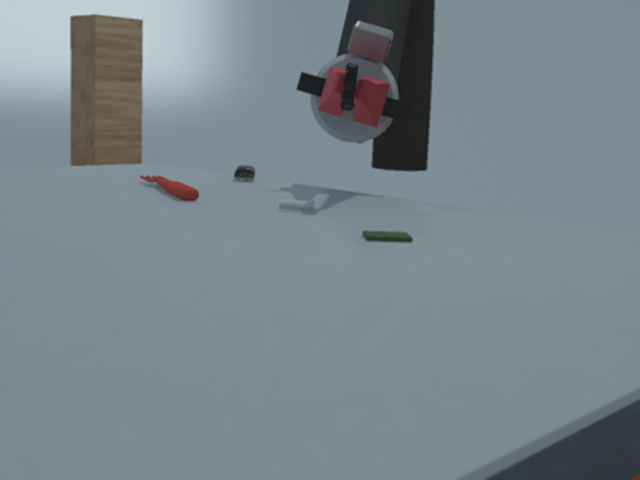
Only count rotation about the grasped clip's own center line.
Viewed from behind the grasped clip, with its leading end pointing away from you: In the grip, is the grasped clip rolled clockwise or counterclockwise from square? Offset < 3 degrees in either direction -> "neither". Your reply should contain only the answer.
clockwise
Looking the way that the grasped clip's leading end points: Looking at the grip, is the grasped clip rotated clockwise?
yes
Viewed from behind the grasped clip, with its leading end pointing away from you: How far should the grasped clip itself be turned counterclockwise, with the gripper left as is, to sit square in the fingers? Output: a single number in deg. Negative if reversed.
+8
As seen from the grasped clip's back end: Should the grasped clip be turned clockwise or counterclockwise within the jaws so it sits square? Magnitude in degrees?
counterclockwise, 8 degrees
